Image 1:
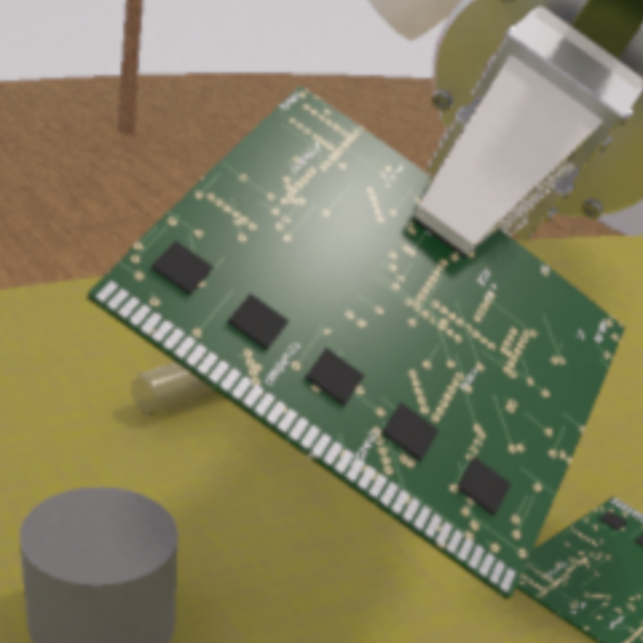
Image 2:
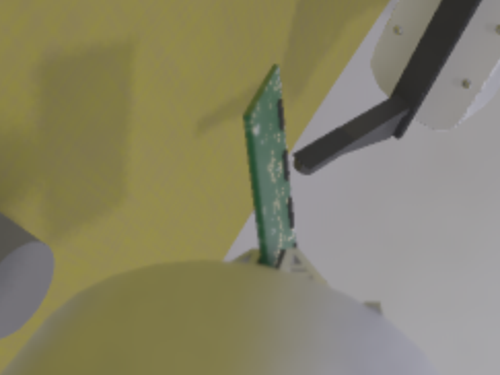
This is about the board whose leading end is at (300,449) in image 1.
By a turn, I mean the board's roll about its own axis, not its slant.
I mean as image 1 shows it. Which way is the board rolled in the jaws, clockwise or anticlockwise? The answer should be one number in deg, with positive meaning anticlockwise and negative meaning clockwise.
-3.7
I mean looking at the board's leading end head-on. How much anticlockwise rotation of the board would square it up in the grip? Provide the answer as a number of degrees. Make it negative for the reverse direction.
3.7
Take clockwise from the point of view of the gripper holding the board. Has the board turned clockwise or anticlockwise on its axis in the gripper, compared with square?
Anticlockwise
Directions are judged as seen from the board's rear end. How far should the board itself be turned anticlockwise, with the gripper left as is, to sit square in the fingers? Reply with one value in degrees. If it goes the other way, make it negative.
-3.7
